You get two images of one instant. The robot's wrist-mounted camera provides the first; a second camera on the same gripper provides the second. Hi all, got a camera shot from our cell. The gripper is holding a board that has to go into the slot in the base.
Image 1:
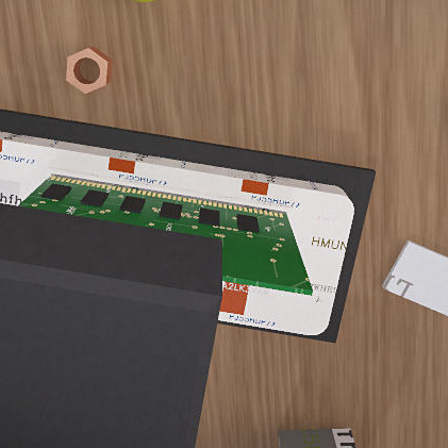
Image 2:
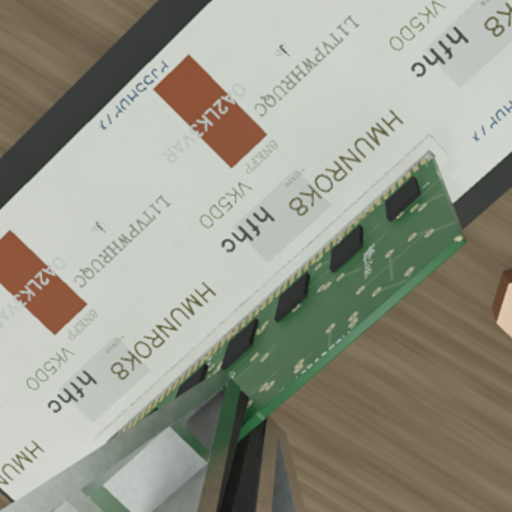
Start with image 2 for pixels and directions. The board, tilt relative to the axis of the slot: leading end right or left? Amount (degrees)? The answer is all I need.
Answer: Left, 0.3°
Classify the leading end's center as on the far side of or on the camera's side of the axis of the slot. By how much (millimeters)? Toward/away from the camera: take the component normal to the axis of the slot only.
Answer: 0.0 mm
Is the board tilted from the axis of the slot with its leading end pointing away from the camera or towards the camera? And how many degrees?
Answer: Towards, 0.2°
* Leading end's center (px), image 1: (168, 196)
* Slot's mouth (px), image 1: (168, 194)
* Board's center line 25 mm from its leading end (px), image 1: (160, 223)
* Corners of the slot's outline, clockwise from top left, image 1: (56, 174), (282, 211), (281, 215), (55, 178)
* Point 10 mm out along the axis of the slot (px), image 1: (165, 204)
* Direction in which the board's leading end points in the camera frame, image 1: [0.04, -0.17, 0.98]
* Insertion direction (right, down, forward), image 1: [0.04, -0.18, 0.98]
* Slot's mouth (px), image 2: (264, 304)
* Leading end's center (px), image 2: (263, 307)
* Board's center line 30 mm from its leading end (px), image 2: (245, 374)
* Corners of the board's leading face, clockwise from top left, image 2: (112, 439), (420, 160), (426, 166), (117, 444)
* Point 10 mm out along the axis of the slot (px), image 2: (259, 323)
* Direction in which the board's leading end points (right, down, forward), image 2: [0.03, -0.19, 0.98]
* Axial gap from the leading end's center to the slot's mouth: 1.7 mm
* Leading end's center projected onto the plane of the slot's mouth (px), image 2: (264, 304)
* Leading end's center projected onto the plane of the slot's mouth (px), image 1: (168, 195)
